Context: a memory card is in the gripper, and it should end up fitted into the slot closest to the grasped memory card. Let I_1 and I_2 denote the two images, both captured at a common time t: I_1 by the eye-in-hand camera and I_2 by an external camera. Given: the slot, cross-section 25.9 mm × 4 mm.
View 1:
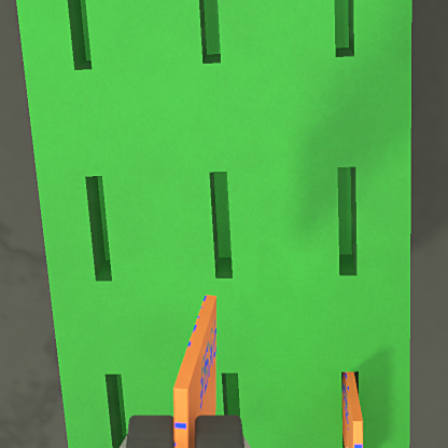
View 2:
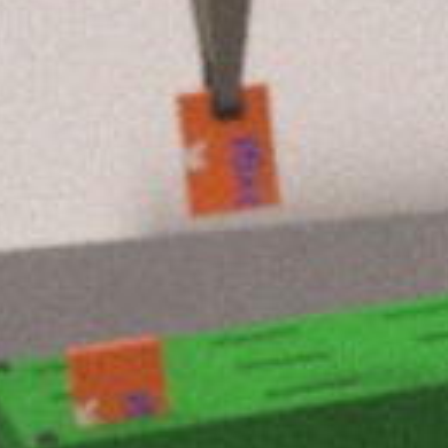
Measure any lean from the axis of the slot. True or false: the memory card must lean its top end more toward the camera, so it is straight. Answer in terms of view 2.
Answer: True
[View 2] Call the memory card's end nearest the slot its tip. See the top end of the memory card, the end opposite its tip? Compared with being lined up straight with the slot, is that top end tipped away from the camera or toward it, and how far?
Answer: Away from the camera, 4 degrees.
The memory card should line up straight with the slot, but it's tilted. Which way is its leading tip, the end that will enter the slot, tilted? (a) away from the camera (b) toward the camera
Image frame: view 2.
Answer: b
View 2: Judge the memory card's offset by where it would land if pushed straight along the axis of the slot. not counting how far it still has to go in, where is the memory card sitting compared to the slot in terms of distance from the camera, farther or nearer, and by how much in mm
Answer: nearer, 2.1 mm
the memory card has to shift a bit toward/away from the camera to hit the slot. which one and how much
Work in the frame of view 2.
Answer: away, 2.1 mm
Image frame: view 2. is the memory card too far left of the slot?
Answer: yes
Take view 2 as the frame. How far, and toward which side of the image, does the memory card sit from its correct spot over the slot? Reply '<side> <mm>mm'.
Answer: left 9.3mm
